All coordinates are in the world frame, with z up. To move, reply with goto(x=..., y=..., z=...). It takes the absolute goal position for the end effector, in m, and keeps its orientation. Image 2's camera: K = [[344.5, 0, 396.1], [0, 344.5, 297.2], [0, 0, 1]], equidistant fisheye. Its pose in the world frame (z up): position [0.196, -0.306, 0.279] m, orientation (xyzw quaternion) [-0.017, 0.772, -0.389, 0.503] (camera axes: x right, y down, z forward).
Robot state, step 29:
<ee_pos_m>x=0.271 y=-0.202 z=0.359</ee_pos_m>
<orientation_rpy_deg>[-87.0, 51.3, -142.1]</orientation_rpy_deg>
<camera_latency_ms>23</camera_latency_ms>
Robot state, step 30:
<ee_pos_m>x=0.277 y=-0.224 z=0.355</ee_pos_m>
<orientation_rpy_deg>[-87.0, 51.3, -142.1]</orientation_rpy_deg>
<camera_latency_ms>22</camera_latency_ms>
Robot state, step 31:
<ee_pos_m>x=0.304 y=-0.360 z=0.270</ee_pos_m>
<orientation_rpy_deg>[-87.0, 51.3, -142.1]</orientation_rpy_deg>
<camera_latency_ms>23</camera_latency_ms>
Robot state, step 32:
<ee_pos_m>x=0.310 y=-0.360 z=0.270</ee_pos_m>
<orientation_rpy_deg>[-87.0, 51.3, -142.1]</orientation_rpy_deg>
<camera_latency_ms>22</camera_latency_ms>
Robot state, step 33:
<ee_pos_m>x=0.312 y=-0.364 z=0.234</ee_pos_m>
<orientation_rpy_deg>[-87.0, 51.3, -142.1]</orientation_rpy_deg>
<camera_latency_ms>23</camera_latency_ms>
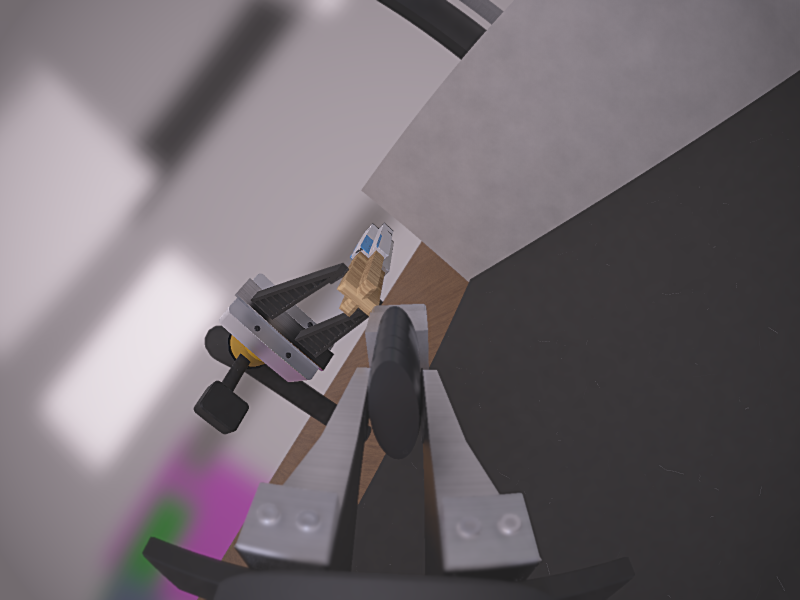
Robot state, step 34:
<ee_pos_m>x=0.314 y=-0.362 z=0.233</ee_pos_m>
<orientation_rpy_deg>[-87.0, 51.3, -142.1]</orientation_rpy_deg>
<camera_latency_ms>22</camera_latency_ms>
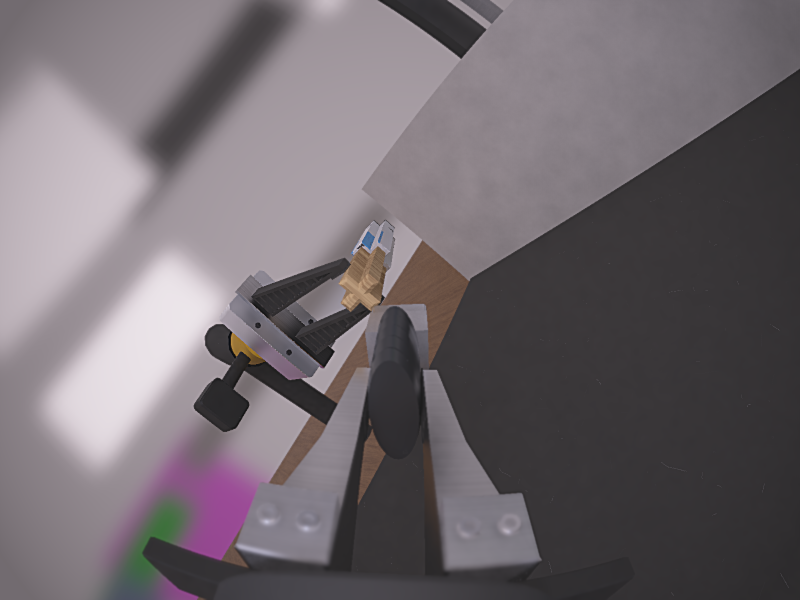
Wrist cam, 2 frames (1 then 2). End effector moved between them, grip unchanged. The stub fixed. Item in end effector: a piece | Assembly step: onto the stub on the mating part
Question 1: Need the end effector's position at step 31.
x=0.304 y=-0.360 z=0.270
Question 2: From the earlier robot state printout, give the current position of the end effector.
x=0.314 y=-0.362 z=0.233
